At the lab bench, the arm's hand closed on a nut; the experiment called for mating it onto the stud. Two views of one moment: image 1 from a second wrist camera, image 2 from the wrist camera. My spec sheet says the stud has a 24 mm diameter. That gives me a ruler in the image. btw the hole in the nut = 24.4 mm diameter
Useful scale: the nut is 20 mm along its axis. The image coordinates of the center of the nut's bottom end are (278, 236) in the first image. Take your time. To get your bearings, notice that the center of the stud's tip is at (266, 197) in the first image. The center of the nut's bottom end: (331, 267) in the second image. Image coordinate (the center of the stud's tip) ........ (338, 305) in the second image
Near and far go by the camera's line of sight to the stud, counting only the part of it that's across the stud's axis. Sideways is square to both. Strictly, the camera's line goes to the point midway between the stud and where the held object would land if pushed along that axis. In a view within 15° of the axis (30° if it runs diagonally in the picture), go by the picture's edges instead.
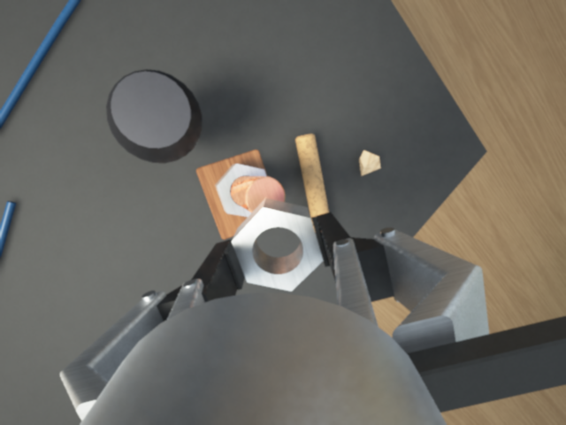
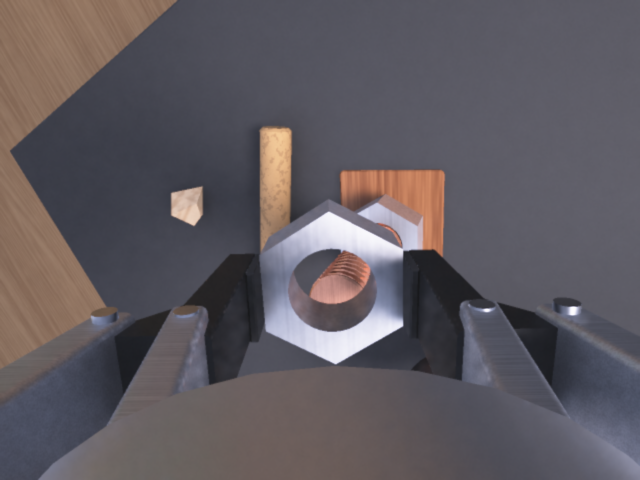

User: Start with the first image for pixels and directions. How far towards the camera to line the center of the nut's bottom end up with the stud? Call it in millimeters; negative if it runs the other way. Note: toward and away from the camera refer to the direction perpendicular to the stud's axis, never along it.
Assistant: +12.6
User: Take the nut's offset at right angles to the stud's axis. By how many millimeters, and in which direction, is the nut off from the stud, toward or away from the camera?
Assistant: 12.6 mm away from the camera
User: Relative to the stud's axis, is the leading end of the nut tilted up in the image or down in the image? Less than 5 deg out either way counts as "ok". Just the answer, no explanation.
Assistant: Up
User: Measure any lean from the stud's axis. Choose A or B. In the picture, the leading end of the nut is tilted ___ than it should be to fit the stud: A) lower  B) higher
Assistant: B
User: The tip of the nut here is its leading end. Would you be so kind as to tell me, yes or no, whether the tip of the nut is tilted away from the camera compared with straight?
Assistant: Yes
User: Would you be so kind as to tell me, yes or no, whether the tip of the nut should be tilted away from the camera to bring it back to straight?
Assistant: No
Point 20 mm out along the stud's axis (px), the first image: (275, 200)
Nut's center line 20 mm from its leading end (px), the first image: (277, 250)
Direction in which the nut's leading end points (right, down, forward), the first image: [-0.01, -0.29, 0.96]
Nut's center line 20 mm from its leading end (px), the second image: (332, 290)
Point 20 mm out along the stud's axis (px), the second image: (320, 332)
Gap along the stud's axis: 13.8 mm
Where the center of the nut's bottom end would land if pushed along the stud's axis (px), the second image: (344, 253)
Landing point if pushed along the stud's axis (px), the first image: (272, 231)
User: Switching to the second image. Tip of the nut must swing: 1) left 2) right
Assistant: 2
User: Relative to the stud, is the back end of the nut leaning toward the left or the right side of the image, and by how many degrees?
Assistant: Toward the right side, 18 degrees
